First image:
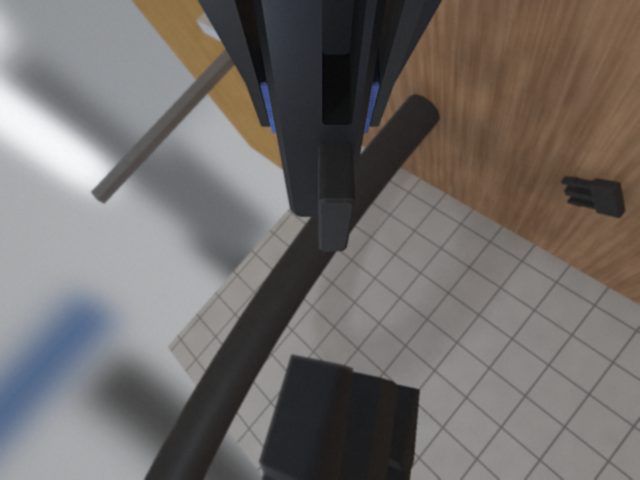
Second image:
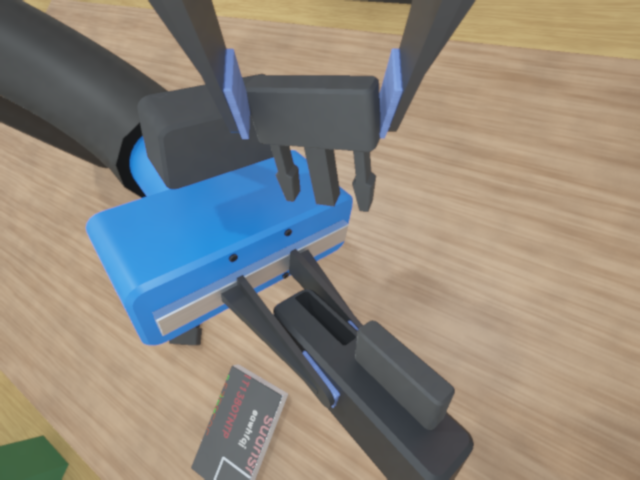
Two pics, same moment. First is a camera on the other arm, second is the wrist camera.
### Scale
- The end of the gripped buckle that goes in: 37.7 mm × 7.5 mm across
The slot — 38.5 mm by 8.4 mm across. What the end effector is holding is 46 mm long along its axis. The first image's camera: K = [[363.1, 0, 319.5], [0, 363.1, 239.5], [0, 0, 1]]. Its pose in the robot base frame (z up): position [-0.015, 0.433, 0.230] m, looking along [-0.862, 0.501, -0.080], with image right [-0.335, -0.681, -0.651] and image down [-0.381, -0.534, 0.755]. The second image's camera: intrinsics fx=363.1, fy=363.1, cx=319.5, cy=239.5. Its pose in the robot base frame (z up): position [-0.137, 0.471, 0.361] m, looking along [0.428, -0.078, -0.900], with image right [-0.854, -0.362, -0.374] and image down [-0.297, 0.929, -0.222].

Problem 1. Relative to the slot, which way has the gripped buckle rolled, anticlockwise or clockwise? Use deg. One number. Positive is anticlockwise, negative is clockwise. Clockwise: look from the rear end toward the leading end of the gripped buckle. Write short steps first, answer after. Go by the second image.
Across its leading end, its midline runs from (289, 194) to (371, 205)
Matched to the slot, that would run from (302, 182) to (359, 220)
So it's rolled about 29° anticlockwise
So: 29
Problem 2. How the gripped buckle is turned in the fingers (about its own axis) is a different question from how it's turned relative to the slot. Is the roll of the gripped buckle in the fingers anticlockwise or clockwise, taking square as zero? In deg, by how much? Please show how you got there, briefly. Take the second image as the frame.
Across its leading end, its midline runs from (289, 194) to (371, 205)
Square in the fingers, that would run from (285, 205) to (372, 194)
So it's rolled about 22° clockwise
So: Clockwise, 22°
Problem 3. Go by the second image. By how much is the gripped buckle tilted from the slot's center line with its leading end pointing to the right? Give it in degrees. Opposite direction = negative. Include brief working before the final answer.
Leading end at (328, 200)
30 mm back along its center line: (316, 130)
If it were straight, that would be at (330, 123)
The difference has a component of 13.7 px to the left
At about 3.02 px/mm, that's 13.7 / 3.02 = 4.5 mm
Its rear end leans asin(4.5 / 30) = 9° that way, so its leading end points to the right
So: 9
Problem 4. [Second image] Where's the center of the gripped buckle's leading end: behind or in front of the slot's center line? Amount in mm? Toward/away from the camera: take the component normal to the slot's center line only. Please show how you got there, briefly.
The second image: leading end at (328, 200), slot at (323, 316)
The first image: leading end at (368, 375), slot at (340, 68)
Let g be the gap along the axis, d the offset away from the second image's camera, and s the offset to the right in the second image
s ≈ 1.1 mm
In the second image it looks 44.1 mm out along the axis: 0.64 g + 0.77 d = 44.1
In the first image it looks 43.5 mm out along the axis: 0.68 g - 0.52 d + 0.51 s = 43.5
Solving: g = 65.4 mm, d = 2.9 mm
So: Behind, 2.9 mm
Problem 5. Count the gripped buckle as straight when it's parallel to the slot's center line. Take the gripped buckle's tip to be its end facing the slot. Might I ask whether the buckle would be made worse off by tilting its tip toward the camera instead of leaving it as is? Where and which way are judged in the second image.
No
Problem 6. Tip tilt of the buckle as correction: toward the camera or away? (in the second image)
As correction, the tip should be tilted 9° toward the camera.
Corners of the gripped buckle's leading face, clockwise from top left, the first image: (288, 353), (341, 364), (421, 389), (383, 381)
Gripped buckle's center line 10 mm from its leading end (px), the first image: (356, 446)
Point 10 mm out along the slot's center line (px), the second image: (324, 302)
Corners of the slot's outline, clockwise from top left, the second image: (293, 297), (306, 290), (357, 337), (343, 346)
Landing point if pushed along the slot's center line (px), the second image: (326, 311)
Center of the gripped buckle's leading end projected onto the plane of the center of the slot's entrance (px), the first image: (353, 62)
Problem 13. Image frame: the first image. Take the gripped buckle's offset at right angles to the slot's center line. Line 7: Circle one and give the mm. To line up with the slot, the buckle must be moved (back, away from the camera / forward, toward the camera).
Back, away from the camera, 1.4 mm
